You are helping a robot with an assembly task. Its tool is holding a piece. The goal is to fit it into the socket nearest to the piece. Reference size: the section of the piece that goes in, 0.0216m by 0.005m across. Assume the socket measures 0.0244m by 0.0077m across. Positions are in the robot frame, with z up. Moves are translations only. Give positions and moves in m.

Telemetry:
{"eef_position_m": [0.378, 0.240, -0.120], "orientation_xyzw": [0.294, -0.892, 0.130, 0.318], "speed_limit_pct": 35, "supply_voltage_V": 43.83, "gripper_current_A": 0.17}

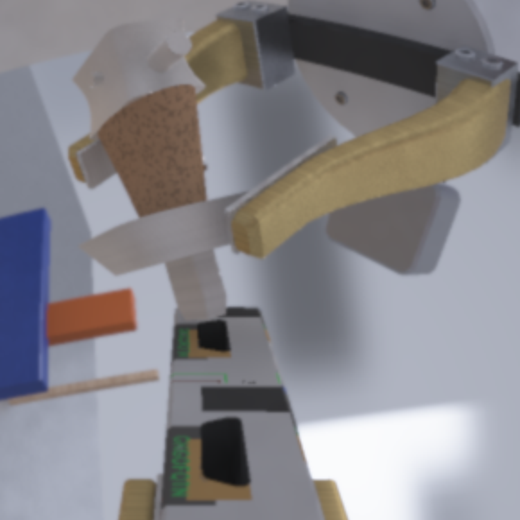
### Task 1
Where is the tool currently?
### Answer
[0.378, 0.240, -0.120]
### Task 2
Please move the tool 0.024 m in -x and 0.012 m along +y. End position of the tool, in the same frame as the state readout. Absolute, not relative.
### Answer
[0.354, 0.252, -0.120]
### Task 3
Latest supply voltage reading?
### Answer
43.83 V
